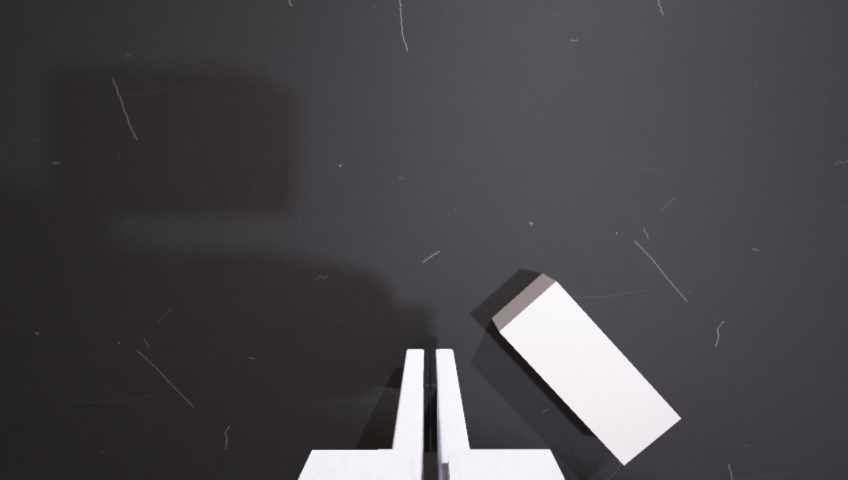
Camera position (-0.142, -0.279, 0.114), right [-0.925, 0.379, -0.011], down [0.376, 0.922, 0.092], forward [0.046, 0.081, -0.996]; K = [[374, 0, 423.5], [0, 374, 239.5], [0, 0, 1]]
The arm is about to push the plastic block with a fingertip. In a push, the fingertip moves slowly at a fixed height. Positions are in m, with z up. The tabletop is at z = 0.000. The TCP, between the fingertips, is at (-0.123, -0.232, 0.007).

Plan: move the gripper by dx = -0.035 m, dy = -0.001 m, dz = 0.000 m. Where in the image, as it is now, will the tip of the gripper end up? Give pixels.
(538, 330)

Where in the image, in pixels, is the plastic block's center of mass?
(581, 365)

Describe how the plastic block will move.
It slides, and turns clockwise by about 30° (seen from above).
